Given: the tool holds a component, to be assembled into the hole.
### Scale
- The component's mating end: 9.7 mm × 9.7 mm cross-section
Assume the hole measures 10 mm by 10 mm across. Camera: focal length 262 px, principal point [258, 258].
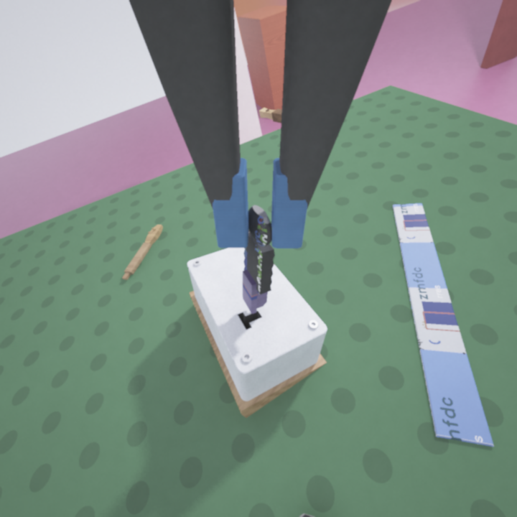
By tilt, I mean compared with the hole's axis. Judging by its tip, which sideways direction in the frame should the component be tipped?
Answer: Right
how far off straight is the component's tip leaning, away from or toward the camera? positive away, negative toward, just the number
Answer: -2°
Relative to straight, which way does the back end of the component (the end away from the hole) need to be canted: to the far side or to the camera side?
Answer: Camera side
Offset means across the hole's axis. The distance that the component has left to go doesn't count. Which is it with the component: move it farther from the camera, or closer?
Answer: Move it closer to the camera, 4.4 mm.
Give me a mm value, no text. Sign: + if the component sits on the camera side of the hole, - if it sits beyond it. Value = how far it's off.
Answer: -4.4
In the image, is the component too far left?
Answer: No
